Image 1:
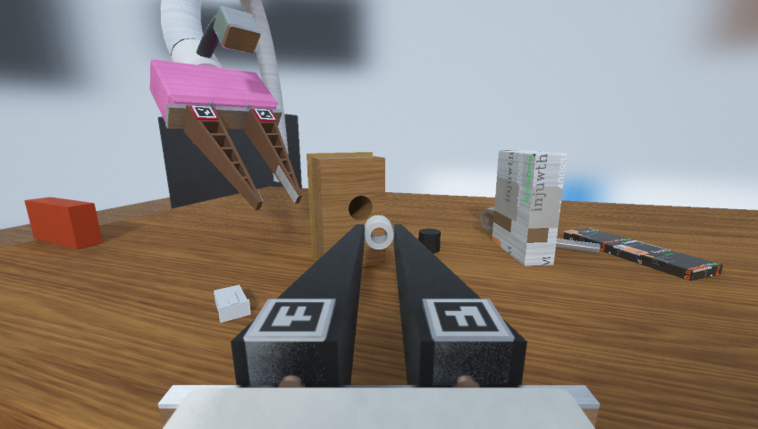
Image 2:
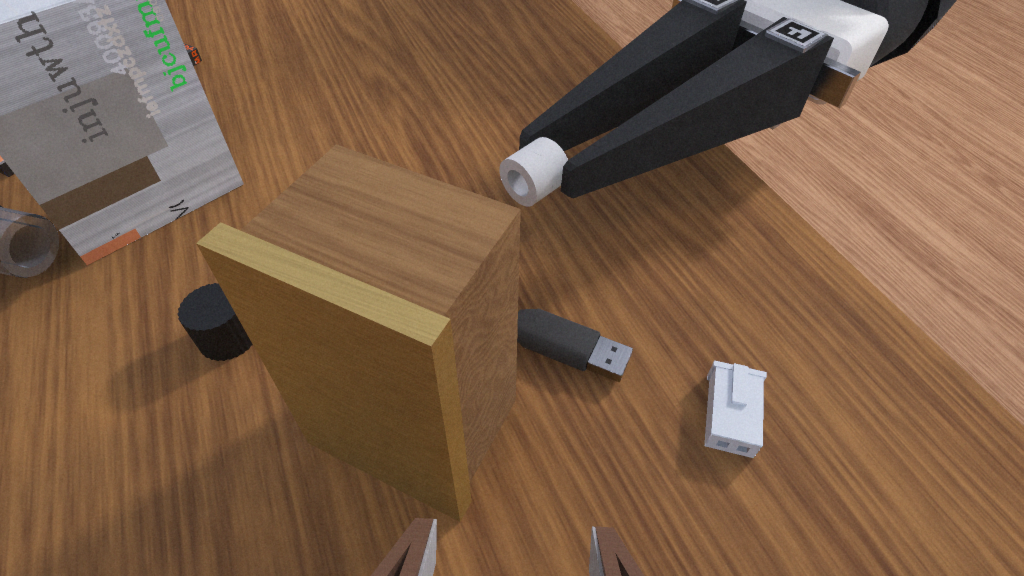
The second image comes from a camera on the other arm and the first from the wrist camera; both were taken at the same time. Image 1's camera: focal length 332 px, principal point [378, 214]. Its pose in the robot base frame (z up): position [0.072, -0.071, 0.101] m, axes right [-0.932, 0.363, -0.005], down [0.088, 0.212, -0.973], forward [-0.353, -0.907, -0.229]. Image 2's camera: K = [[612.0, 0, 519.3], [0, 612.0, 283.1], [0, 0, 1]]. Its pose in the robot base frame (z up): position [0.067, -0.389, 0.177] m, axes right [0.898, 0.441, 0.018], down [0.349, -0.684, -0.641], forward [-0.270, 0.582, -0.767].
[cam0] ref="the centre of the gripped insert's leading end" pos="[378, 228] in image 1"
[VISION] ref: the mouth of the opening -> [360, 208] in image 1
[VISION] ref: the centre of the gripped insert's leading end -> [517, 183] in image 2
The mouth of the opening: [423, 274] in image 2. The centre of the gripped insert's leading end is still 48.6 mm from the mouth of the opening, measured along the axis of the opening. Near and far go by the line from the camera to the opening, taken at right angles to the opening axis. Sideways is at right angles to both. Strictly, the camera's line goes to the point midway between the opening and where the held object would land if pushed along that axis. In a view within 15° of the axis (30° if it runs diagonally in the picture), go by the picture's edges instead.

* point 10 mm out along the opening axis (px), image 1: [365, 210]
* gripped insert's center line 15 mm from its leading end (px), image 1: [379, 235]
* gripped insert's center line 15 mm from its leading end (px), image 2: [549, 161]
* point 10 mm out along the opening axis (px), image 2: [442, 250]
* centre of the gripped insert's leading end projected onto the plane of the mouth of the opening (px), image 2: [439, 287]
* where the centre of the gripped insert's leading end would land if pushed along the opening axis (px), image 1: [354, 212]

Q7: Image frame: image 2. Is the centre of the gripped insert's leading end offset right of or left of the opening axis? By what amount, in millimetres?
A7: right, 6 mm

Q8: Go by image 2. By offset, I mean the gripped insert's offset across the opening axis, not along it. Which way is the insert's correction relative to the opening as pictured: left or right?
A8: Left

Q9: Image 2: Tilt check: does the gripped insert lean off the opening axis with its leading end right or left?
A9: left

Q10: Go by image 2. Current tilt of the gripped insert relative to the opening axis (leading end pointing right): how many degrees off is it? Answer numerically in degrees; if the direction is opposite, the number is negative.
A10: -16

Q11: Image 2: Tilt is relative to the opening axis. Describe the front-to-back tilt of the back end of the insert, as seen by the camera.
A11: Leaning toward the camera

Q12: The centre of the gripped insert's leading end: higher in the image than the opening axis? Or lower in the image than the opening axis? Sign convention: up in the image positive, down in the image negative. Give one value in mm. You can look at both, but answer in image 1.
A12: -3

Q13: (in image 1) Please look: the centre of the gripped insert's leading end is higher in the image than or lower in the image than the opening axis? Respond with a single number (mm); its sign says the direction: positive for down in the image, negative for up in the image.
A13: 3
